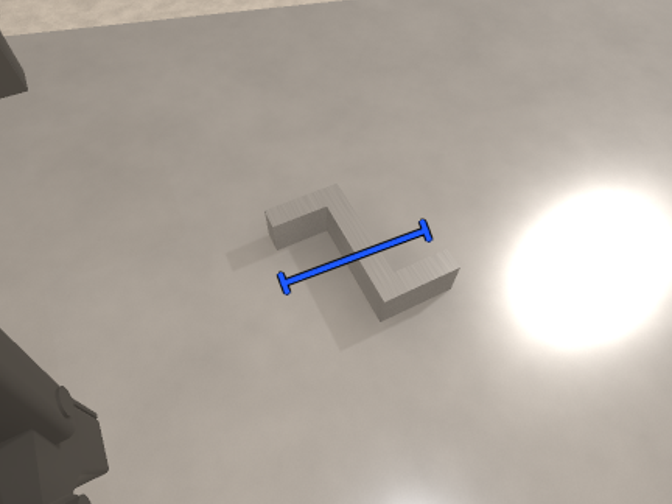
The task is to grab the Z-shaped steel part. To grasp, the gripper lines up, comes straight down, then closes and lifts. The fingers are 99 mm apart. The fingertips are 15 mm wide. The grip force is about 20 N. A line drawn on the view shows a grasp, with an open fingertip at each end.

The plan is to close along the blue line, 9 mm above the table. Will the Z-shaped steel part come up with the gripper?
Yes
